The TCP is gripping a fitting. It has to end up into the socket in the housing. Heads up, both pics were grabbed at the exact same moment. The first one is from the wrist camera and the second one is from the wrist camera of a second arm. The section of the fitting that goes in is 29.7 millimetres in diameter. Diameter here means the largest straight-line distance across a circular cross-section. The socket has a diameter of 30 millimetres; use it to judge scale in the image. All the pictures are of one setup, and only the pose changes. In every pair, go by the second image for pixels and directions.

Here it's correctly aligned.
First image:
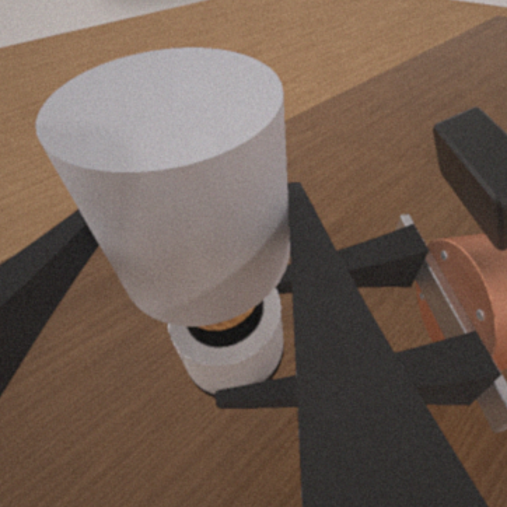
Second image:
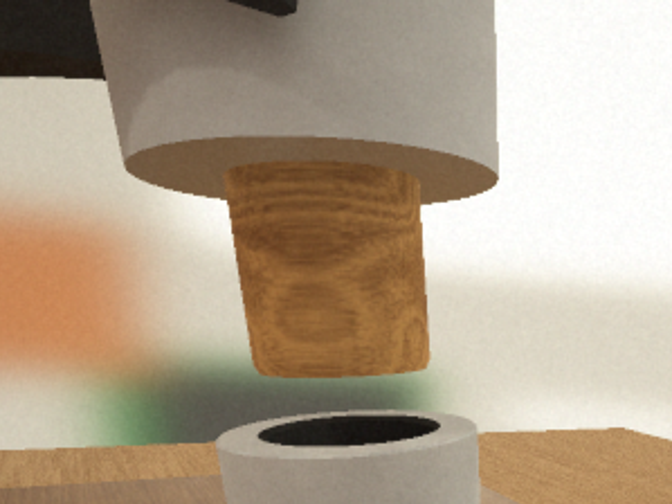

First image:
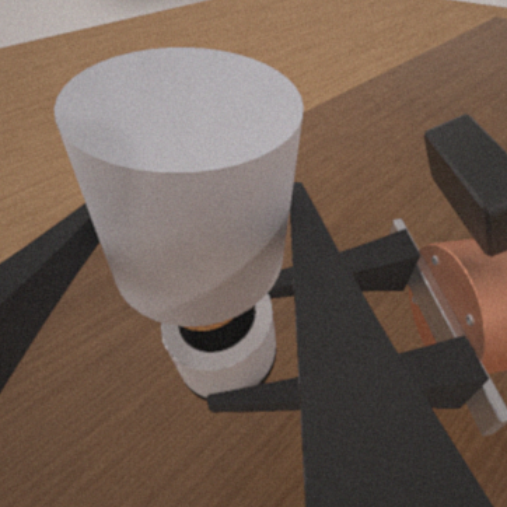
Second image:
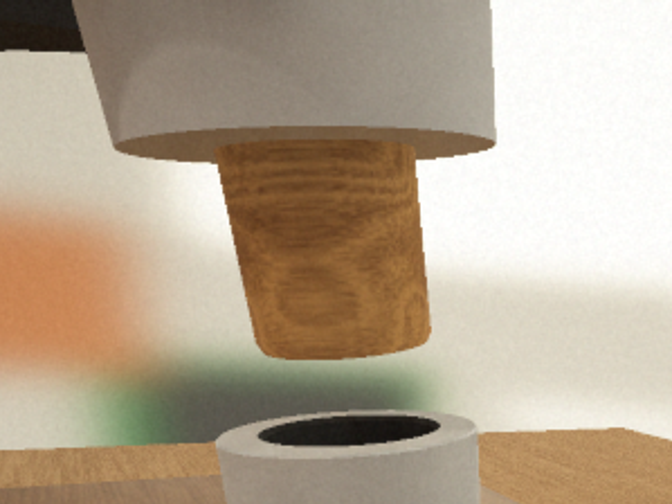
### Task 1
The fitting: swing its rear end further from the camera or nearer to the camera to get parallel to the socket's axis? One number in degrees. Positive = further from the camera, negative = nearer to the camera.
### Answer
7

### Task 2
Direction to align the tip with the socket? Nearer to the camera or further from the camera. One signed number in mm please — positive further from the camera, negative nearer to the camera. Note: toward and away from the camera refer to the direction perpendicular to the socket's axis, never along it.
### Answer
-1.9

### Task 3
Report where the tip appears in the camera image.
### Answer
(347, 344)

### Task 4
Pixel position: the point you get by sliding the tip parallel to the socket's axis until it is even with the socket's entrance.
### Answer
(356, 426)

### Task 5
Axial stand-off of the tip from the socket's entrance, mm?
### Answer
14.4 mm

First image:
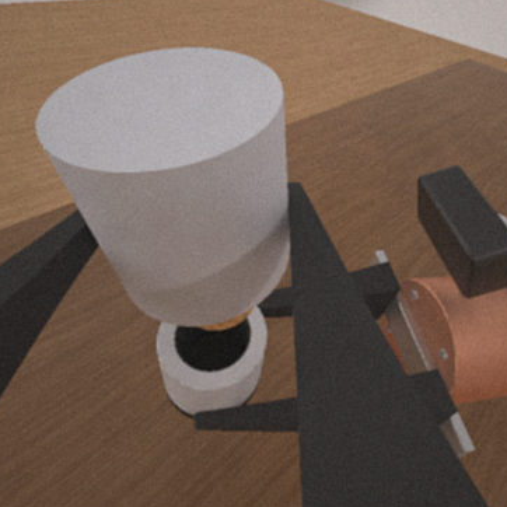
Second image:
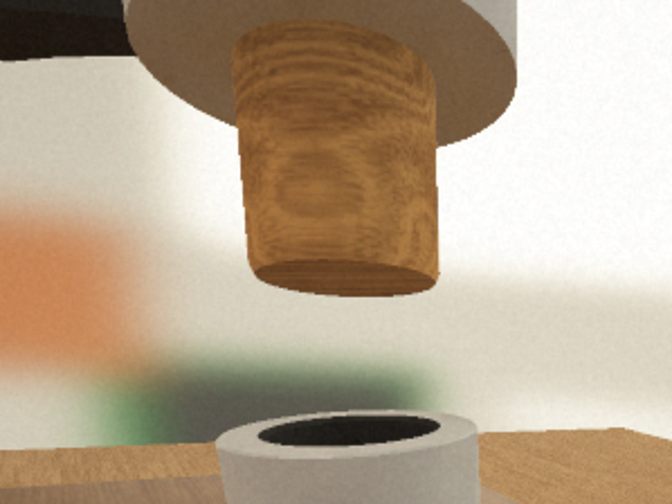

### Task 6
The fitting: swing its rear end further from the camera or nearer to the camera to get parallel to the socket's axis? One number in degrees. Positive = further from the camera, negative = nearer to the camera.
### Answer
-9

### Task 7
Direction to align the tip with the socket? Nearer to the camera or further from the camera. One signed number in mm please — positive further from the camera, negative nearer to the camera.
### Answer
3.7

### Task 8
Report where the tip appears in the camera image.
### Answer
(348, 280)

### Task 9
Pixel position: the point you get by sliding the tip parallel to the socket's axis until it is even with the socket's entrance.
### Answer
(363, 431)

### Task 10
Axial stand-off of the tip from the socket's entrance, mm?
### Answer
24.4 mm

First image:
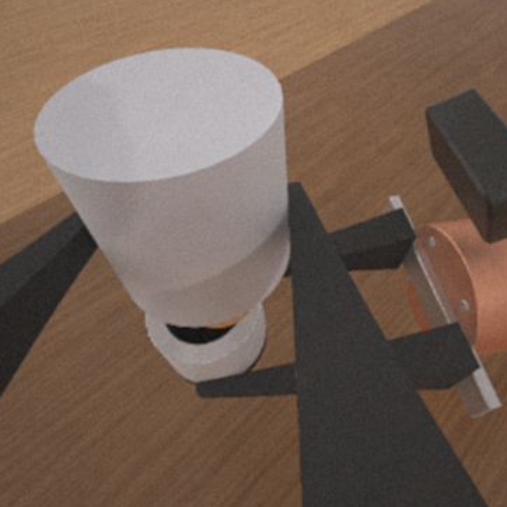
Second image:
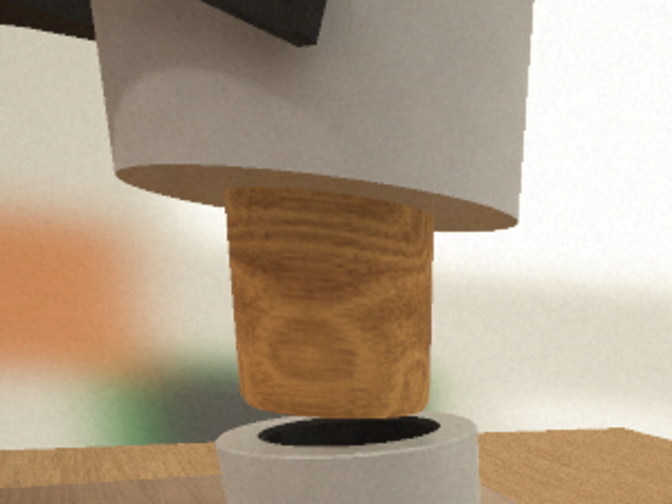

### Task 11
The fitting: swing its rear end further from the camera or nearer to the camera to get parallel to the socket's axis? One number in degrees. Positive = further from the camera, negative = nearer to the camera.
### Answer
2

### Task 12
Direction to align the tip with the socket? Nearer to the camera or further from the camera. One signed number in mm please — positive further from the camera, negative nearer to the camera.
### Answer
8.0

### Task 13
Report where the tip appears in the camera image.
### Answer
(338, 402)

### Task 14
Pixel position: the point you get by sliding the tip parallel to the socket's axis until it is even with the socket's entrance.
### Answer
(342, 437)

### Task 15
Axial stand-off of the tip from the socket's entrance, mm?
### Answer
5.7 mm

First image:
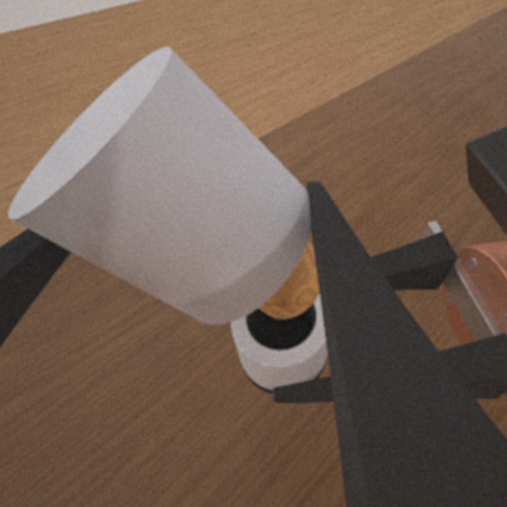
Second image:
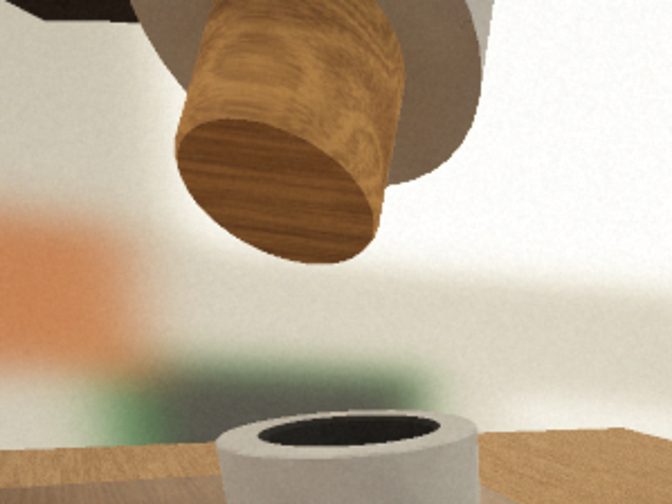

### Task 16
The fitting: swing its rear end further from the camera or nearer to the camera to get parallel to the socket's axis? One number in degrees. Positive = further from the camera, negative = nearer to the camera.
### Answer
-31

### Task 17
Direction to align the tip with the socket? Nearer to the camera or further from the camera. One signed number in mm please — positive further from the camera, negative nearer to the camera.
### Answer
3.5

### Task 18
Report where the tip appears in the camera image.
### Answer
(280, 202)

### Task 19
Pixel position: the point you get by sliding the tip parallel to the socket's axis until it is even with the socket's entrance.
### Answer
(311, 434)

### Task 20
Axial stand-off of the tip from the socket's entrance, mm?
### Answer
35.4 mm
